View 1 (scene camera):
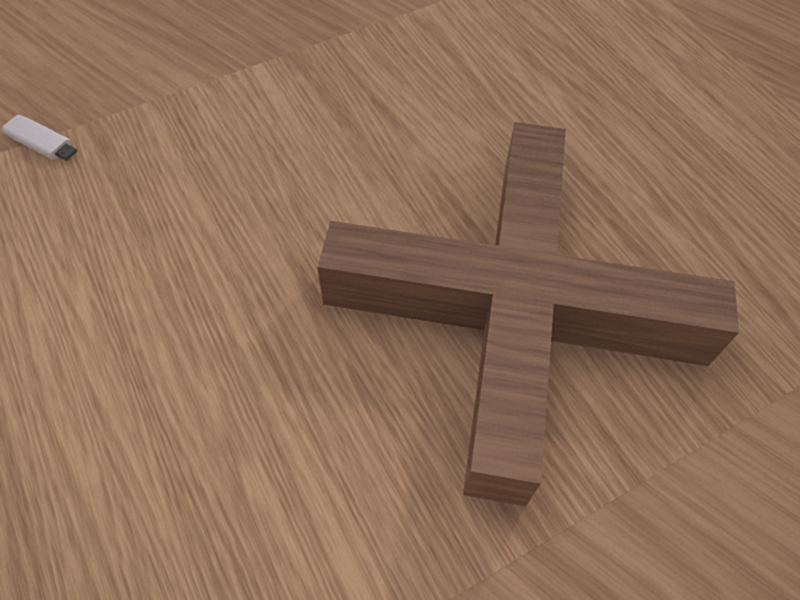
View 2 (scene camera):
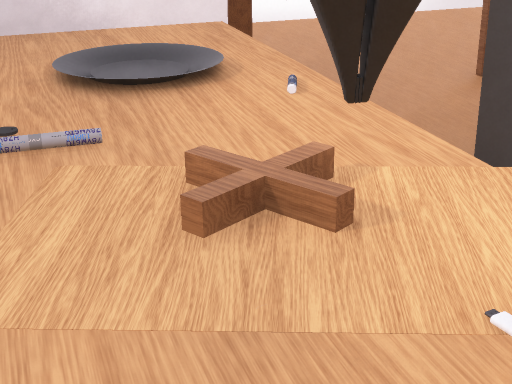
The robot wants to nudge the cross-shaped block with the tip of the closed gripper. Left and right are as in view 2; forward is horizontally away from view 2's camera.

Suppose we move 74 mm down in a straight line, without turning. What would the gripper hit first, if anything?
Nothing
